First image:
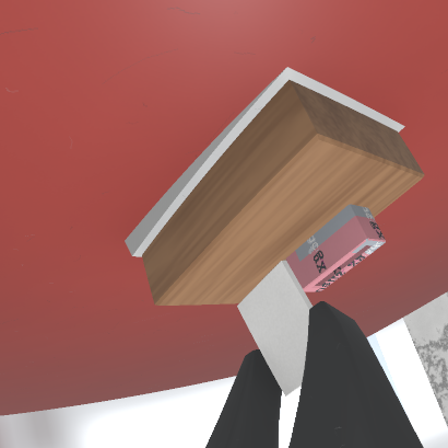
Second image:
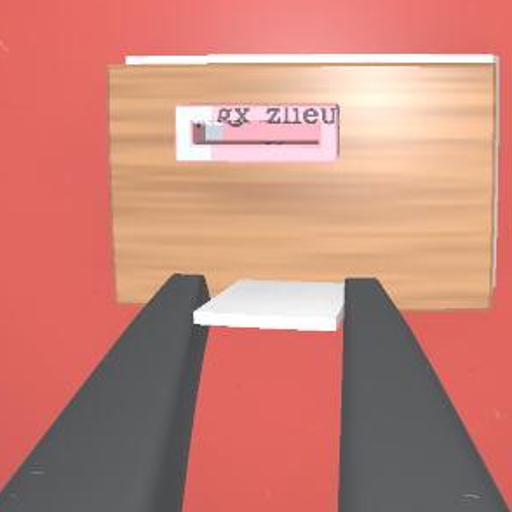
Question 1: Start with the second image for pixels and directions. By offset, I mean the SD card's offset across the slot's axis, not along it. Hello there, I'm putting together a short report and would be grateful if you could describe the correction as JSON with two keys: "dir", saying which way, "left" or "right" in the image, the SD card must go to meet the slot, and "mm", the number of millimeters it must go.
{"dir": "left", "mm": 8}
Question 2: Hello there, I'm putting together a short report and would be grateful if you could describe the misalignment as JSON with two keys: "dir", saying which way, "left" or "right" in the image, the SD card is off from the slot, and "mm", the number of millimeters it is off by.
{"dir": "right", "mm": 8}
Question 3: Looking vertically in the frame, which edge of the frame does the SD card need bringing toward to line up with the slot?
The top edge
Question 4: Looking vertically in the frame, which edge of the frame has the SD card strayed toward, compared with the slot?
The bottom edge
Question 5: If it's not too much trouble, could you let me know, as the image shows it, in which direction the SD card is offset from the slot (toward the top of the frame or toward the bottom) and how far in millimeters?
Toward the bottom of the frame, 31 mm
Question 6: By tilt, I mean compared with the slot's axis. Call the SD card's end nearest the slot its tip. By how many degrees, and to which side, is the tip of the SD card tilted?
4.2° to the right
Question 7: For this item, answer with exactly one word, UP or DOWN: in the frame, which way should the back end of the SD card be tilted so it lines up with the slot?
DOWN
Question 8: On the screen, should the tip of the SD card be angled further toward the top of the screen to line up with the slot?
Yes
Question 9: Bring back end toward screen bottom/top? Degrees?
Toward screen bottom, 4.7°
